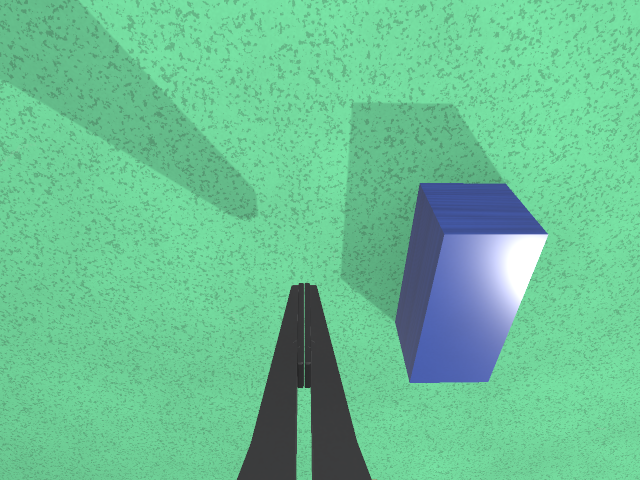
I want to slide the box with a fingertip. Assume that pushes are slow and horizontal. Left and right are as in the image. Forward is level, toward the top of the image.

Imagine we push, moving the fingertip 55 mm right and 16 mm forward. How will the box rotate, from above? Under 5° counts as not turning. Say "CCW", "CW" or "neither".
CW
